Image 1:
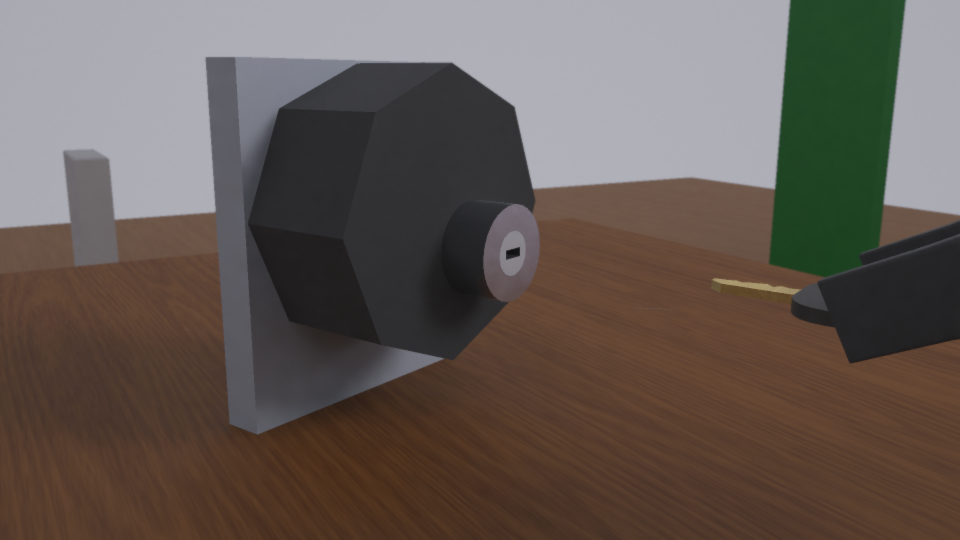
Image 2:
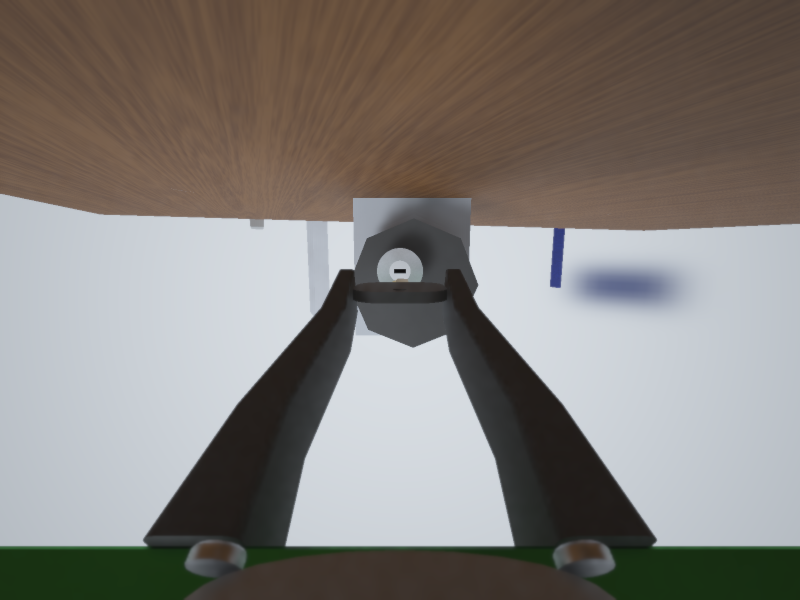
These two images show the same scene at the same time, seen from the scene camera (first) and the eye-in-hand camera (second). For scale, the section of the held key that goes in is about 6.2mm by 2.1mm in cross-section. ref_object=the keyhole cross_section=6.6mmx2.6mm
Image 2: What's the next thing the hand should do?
It's lined up and straight, so push it straight in.
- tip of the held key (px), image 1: (713, 283)
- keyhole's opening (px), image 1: (512, 253)
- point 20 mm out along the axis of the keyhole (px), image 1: (577, 263)
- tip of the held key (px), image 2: (399, 281)
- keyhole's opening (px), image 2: (400, 271)
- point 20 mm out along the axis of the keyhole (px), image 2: (400, 274)
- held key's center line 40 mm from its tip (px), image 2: (399, 294)
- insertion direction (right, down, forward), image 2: [0.00, -0.15, 0.99]
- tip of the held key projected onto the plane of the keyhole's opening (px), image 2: (400, 271)
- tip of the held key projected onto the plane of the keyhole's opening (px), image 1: (512, 253)
